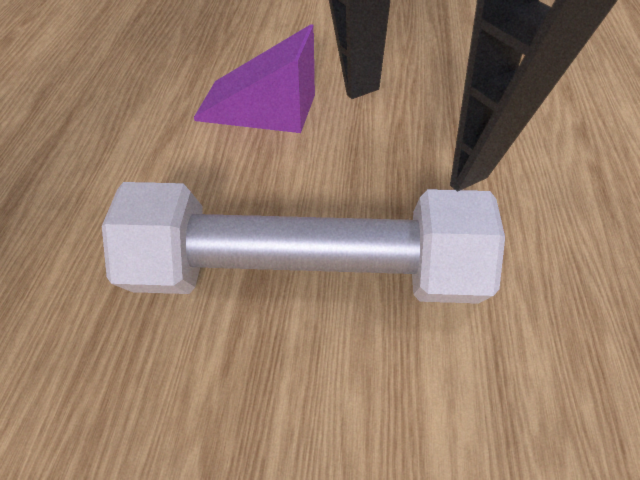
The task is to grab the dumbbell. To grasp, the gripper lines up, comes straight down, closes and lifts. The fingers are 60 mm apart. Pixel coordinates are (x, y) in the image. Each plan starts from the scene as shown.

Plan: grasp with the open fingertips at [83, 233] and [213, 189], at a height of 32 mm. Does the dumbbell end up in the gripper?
No.

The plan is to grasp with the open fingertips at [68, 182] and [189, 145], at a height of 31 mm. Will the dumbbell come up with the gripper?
No

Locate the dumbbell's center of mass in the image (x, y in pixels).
[303, 243]

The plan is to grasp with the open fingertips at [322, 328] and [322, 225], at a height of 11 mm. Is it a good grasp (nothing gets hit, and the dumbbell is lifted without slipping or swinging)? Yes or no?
Yes

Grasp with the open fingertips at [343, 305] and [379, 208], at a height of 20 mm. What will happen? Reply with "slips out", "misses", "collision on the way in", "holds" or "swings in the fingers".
swings in the fingers

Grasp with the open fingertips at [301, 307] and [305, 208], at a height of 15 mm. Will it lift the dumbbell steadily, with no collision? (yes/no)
yes

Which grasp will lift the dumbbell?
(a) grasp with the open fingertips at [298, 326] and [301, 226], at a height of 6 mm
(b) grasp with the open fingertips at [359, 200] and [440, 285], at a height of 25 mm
(a)

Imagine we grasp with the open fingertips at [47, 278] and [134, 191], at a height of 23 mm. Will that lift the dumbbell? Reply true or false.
false

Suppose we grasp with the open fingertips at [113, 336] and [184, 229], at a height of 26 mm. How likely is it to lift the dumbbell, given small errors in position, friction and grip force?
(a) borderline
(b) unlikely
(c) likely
b

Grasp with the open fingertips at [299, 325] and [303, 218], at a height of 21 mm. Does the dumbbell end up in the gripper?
Yes.
